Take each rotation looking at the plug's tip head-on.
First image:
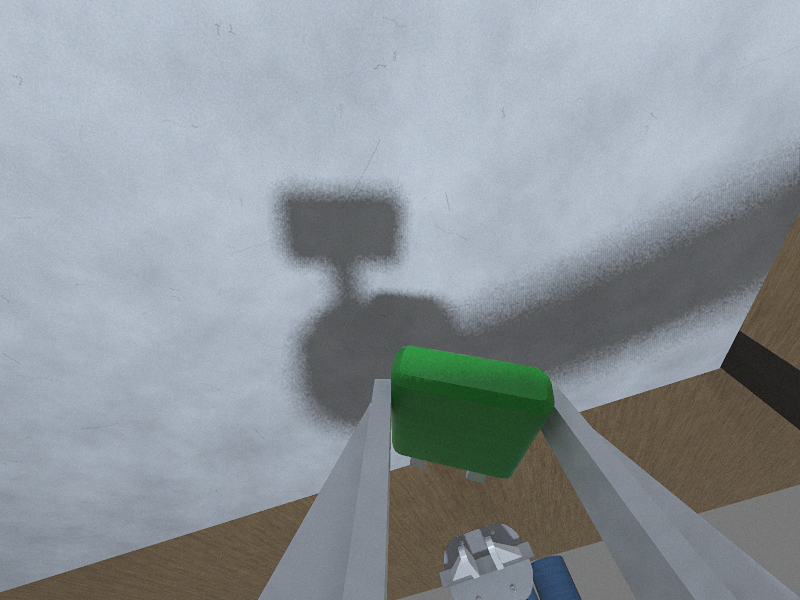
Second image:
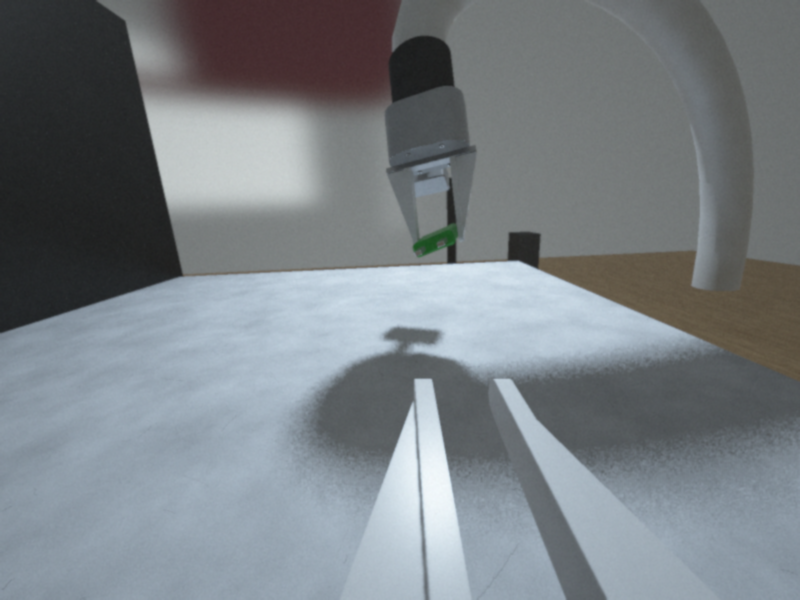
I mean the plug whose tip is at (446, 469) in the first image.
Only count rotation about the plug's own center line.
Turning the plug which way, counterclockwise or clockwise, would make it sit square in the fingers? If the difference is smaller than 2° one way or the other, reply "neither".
Clockwise
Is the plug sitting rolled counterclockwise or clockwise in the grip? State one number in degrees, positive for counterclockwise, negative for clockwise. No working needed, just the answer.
13
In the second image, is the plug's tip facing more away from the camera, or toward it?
Toward
